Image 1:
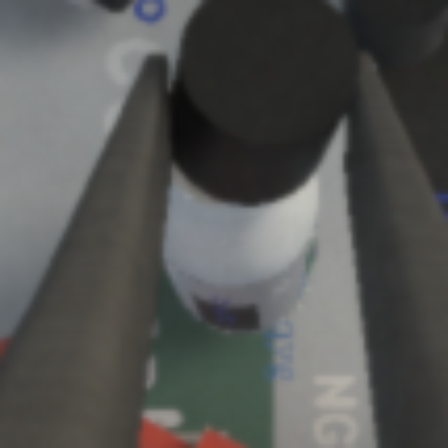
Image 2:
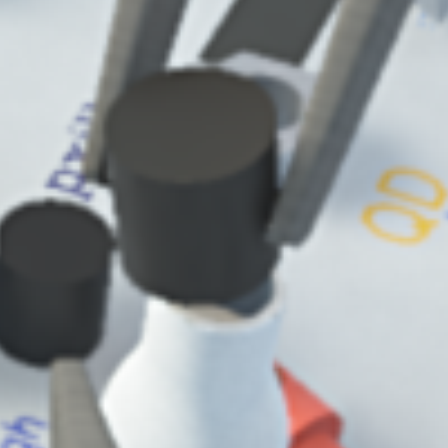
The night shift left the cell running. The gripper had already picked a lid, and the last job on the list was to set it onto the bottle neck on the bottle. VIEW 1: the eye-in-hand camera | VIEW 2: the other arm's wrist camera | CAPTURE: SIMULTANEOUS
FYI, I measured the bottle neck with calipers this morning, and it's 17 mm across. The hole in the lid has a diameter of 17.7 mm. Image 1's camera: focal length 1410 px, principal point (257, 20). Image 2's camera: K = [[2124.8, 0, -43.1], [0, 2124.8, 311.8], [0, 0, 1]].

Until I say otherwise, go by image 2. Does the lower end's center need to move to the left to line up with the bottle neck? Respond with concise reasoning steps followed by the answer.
Lower end at (200, 249), bottle neck at (220, 282)
Gap along the axis ≈ 4.6 mm
Pushed straight on, it lands at (195, 275)
Its miss has a component of 26.0 px to the left
Scale that way ≈ 7.96 px/mm
Offset = 26.0 / 7.96 = 3.3 mm
So: no
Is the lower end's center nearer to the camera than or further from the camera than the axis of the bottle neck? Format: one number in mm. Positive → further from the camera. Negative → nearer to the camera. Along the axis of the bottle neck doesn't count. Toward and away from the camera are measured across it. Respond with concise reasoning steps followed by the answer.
Image 2: lower end at (200, 249), bottle neck at (220, 282)
Image 1: lower end at (246, 128), bottle neck at (221, 140)
Let g be the gap along the axis, d the offset away from image 2's camera, and s the offset to the right in image 2
s ≈ -3.3 mm
In image 2 it looks 3.7 mm out along the axis: 0.72 g + 0.7 d + 0.01 s = 3.7
In image 1 it looks 0.9 mm out along the axis: 0.28 g - 0.96 d - 0.05 s = 0.9
Solving: g = 4.6 mm, d = 0.6 mm
So: 0.6
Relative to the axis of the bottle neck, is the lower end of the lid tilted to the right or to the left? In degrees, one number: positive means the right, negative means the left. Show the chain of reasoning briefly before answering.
Lower end at (200, 249)
20 mm back along its center line: (190, 130)
If it were straight, that would be at (221, 127)
The difference has a component of 29.7 px to the left
At about 8.5 px/mm, that's 29.7 / 8.5 = 3.5 mm
Its top leans asin(3.5 / 20) = 10° that way, so its lower end points to the right
So: 10
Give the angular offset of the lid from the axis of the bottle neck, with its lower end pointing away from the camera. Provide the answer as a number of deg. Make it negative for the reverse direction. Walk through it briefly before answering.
If it were straight, the lid would be seen about 47° from end-on
It's seen about 45° from end-on
Its top leans 47 - 45 = 2° nearer to the camera, so its lower end points further from the camera
So: 2
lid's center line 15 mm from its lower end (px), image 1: (262, 80)
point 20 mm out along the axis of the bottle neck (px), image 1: (213, 92)
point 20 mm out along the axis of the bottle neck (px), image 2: (242, 164)
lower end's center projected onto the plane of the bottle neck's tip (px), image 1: (247, 138)
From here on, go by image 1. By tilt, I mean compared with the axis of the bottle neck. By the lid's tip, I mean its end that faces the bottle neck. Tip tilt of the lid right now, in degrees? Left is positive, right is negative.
+10°
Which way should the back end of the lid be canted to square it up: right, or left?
It should be canted left.
